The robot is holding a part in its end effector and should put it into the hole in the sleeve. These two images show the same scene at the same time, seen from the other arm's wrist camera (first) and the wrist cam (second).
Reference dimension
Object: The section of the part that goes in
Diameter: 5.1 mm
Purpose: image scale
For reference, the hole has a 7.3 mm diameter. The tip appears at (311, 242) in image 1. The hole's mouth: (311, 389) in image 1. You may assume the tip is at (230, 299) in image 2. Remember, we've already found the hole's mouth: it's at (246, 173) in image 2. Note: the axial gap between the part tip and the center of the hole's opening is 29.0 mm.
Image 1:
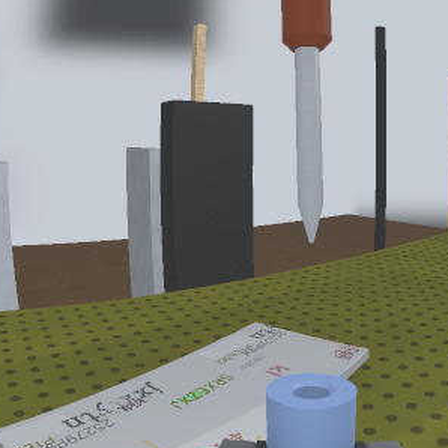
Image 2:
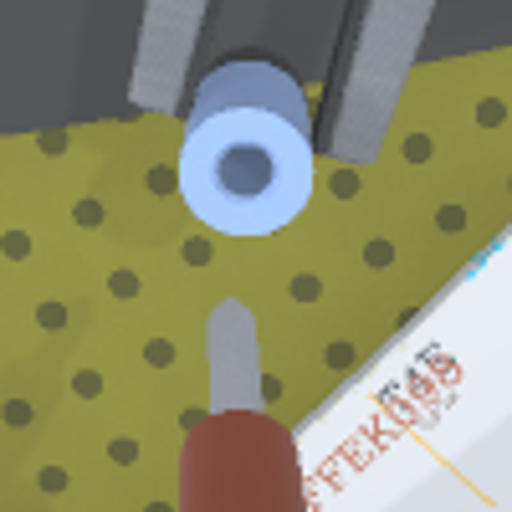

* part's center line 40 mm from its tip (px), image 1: (306, 48)
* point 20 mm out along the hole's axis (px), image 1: (312, 293)
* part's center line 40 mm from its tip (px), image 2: (239, 454)
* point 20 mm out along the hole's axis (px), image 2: (243, 221)
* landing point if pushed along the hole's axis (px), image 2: (235, 220)
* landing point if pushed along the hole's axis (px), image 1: (309, 376)
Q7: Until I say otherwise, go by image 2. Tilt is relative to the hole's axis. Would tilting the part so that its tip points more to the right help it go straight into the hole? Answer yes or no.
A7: yes
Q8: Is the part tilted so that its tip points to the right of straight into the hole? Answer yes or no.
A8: no
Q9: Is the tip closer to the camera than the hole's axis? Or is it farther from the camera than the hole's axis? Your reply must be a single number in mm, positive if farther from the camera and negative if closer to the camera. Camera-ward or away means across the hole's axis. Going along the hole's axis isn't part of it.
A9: 7
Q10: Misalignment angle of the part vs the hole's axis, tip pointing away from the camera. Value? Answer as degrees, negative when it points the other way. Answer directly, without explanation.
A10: 0.9
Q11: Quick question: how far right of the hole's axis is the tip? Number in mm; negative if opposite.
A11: -1
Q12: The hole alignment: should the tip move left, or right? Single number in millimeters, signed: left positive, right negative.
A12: -1
